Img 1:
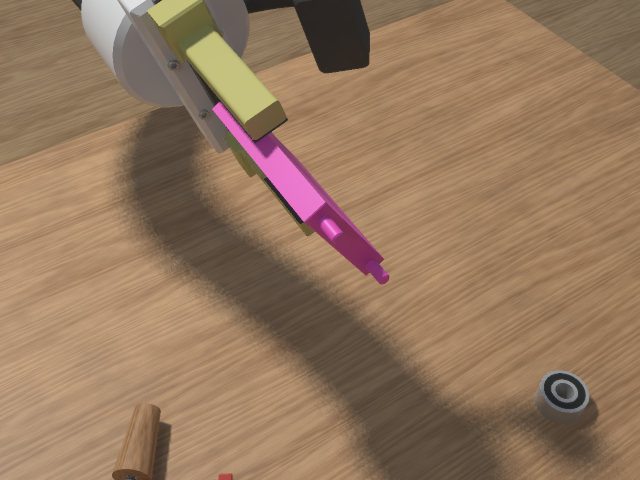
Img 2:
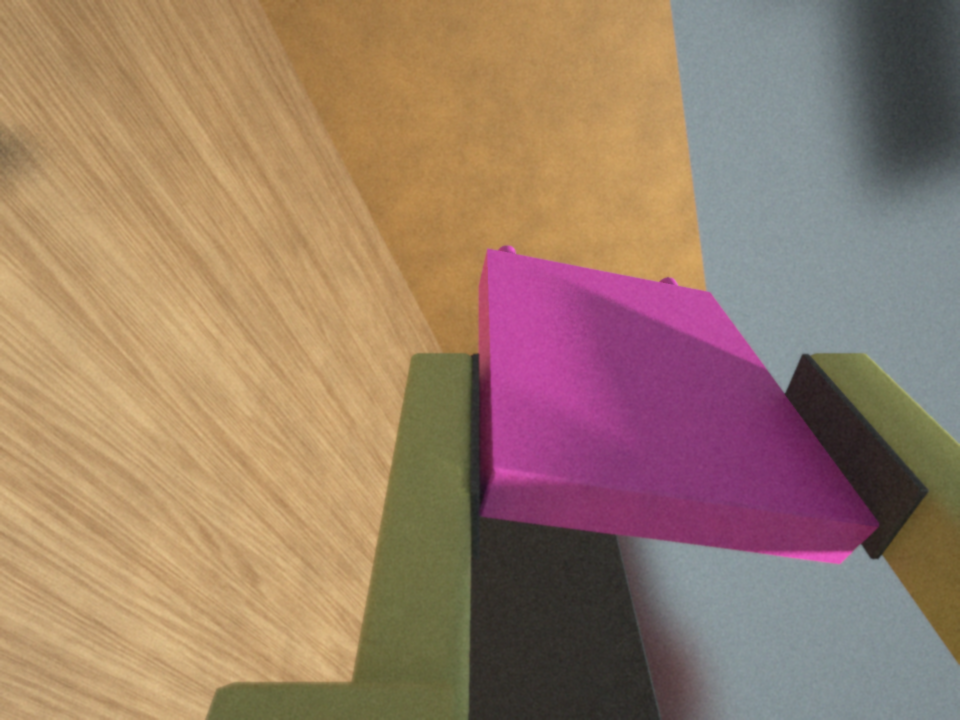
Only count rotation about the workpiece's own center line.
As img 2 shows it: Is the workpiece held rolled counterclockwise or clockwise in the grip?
Clockwise
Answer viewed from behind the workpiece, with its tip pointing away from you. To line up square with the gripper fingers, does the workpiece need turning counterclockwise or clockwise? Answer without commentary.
Counterclockwise
